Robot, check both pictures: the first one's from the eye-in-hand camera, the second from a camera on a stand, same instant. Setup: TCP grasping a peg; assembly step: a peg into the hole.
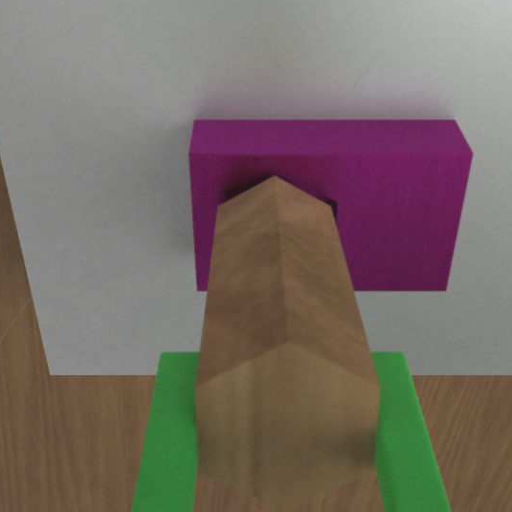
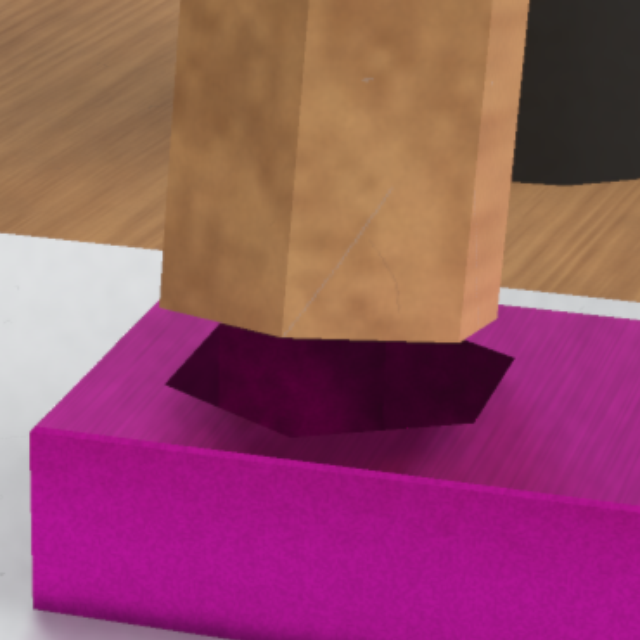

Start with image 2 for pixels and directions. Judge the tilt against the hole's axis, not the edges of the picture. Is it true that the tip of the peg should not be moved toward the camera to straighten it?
Yes
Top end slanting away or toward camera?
away
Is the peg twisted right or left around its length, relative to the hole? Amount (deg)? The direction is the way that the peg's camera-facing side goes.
0°
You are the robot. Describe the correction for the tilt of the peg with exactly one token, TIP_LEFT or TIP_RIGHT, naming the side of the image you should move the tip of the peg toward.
TIP_RIGHT
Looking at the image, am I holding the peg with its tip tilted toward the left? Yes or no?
Yes
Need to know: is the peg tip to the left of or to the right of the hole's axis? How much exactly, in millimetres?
1.4 mm left
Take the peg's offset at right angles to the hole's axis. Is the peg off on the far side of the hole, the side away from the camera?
Yes
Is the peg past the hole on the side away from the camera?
Yes
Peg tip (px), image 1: [273, 235]
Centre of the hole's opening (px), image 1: [279, 229]
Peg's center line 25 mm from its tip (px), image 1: [276, 280]
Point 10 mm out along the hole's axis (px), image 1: [281, 251]
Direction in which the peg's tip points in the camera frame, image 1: [0.00, -0.34, 0.94]
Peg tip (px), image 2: [329, 313]
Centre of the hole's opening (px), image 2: [341, 371]
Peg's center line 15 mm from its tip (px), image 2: [342, 164]
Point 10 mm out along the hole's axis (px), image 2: [344, 277]
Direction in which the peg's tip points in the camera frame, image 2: [-0.06, 0.96, 0.27]
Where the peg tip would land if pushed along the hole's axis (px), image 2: [328, 363]
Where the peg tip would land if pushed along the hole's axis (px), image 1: [273, 224]
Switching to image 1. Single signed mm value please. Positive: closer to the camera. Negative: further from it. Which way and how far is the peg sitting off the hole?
1.8
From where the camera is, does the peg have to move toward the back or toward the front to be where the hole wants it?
back
